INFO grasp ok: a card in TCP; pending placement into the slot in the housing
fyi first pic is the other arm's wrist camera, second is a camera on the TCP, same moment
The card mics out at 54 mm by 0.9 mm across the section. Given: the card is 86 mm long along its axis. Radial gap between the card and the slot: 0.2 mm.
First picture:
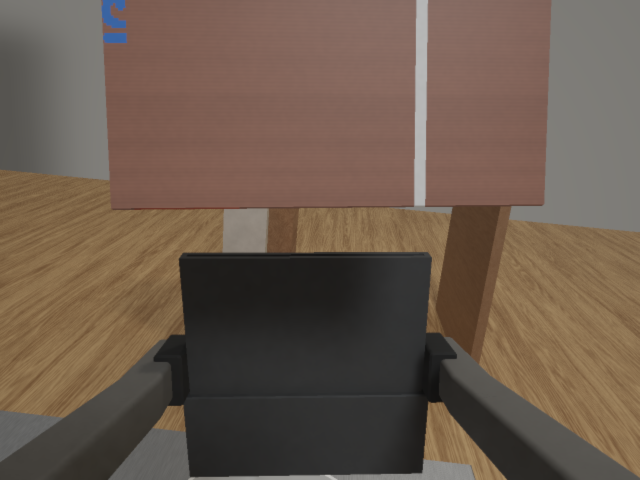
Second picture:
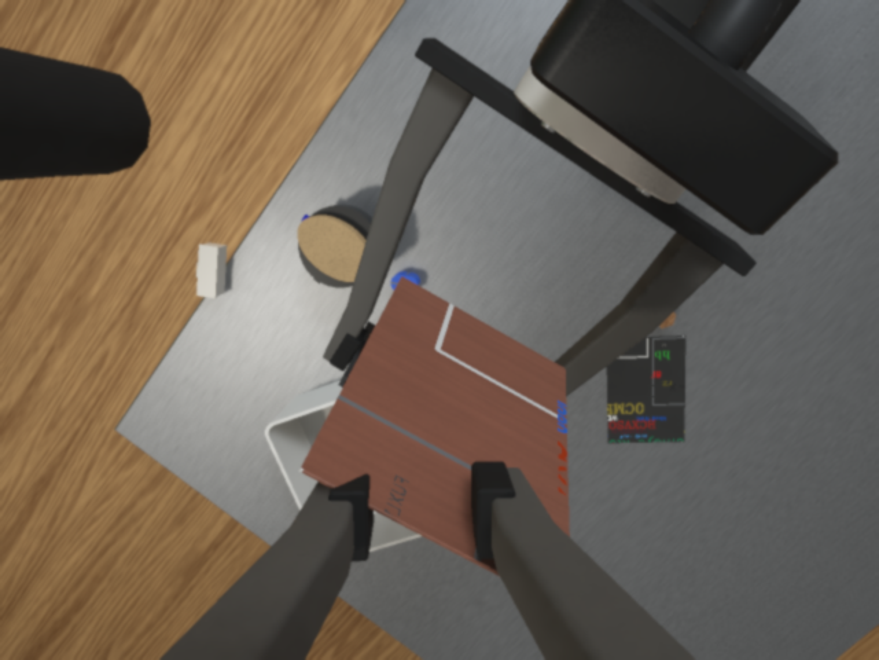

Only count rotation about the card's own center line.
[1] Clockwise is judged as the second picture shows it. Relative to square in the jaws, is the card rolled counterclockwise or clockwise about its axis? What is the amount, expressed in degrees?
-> 28° clockwise

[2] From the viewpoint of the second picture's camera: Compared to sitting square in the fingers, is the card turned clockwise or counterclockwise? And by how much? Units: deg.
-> 28° clockwise
